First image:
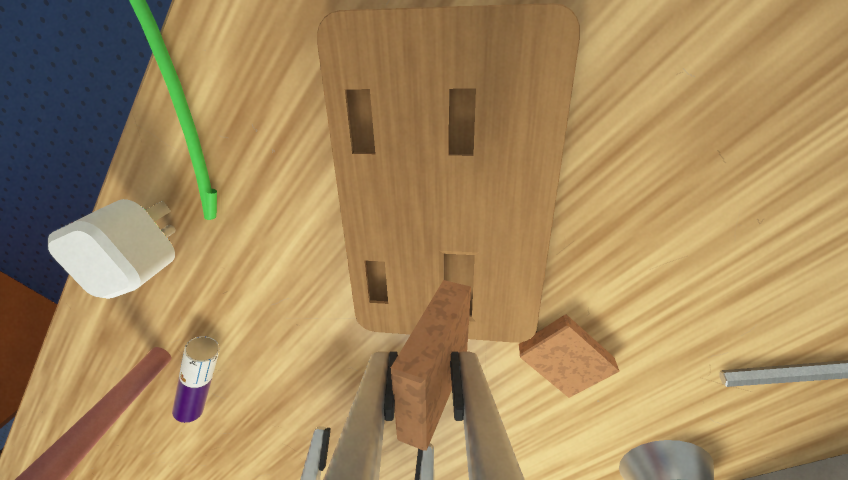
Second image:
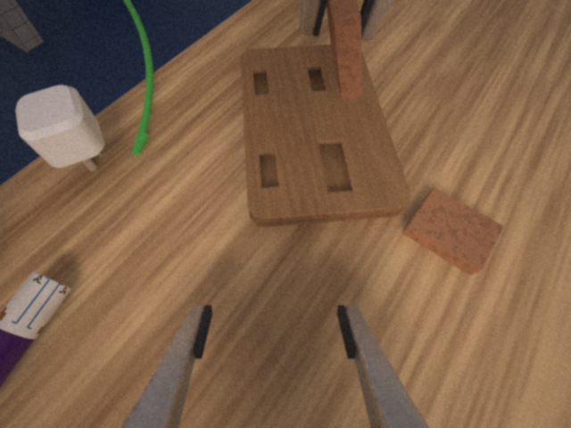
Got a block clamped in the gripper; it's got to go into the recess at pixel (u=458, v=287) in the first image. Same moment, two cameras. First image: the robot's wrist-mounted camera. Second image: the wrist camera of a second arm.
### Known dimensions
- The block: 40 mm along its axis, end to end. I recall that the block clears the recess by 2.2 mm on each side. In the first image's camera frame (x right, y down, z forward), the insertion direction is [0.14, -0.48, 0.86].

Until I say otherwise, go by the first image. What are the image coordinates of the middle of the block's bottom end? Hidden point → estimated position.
[456, 316]

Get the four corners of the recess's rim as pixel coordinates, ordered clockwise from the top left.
[443, 254], [474, 256], [471, 318], [443, 316]

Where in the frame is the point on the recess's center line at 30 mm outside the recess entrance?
[453, 332]

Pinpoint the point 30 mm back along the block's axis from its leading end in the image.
[422, 385]

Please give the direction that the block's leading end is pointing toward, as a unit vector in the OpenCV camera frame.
[0.38, -0.50, 0.78]

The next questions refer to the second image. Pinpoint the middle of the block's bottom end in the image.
[346, 76]

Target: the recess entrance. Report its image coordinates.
[335, 164]

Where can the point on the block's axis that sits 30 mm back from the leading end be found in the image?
[342, 17]

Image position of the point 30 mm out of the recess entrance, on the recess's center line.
[345, 127]

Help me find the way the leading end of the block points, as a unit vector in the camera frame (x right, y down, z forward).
[0.26, 0.39, 0.88]

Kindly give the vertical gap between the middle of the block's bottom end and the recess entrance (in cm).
4.37 cm

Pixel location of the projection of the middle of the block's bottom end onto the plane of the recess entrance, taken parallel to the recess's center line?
[332, 139]

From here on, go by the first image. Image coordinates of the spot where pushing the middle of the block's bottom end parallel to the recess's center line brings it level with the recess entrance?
[463, 251]

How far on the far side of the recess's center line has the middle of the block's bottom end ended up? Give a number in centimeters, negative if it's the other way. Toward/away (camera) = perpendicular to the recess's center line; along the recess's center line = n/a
-1.95

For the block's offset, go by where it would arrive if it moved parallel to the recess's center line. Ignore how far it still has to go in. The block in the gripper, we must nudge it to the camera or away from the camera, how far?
Away from the camera, 19.5 mm.

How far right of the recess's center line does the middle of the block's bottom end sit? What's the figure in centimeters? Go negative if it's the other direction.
0.05

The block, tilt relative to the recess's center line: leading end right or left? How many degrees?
Right, 15°

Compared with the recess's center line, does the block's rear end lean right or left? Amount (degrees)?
Left, 15°

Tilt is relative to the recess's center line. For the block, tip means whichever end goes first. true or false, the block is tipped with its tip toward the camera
true

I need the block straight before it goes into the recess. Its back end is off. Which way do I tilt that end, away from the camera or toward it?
Toward the camera.
